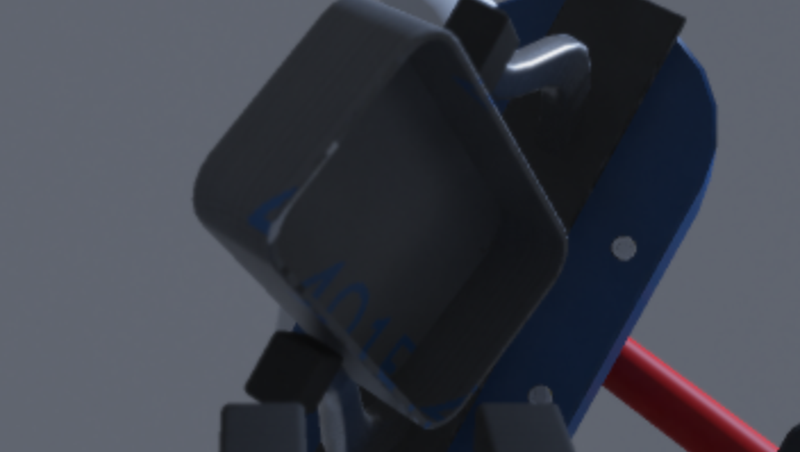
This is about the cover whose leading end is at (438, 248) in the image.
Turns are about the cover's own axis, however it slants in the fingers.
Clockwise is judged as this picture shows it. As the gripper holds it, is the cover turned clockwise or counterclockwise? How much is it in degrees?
Clockwise, 14°

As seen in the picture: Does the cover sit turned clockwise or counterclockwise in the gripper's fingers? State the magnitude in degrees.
Clockwise, 14°

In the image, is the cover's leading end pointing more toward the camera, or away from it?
Toward

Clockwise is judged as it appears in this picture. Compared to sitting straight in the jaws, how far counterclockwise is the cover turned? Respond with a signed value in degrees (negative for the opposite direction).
-14
